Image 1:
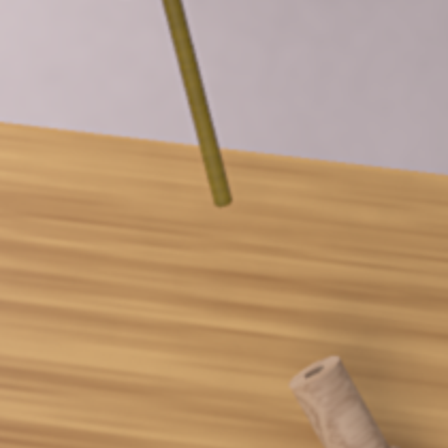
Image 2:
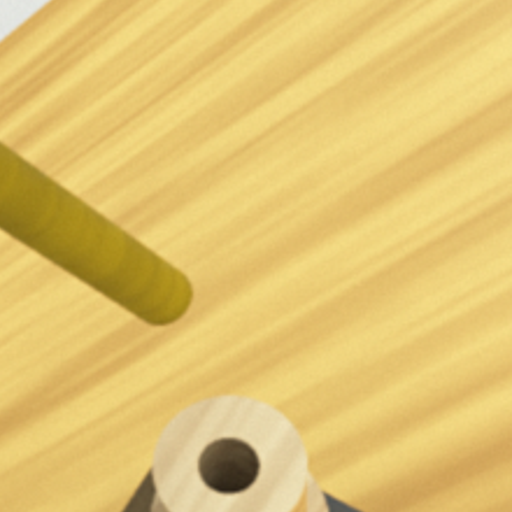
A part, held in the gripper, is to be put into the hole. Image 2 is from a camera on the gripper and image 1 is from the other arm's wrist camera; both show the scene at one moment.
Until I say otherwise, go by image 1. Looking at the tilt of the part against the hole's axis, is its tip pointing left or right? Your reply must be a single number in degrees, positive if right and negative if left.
-14.5
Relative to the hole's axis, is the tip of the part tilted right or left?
Left
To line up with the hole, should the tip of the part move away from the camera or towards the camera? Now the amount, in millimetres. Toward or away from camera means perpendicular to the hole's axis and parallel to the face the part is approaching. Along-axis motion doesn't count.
Away, 3.0 mm
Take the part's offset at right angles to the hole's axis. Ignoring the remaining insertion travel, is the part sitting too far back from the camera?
No.
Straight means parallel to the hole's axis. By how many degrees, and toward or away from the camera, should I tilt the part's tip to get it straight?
10.1 degrees, toward the camera.
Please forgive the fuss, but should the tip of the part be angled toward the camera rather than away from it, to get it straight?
Yes
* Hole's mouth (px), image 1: (314, 371)
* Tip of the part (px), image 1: (224, 204)
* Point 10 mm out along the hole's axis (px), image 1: (292, 333)
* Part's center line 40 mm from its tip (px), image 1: (177, 22)
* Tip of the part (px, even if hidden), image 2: (165, 298)
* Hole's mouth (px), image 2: (228, 465)
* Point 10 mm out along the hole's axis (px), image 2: (224, 438)
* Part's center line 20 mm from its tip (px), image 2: (36, 210)
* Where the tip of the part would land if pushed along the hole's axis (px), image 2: (198, 445)
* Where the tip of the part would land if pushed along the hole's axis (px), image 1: (319, 373)
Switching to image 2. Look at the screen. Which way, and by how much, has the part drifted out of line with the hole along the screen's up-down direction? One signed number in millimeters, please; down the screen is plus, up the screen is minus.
-2.0 mm
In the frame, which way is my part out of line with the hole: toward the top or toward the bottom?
top
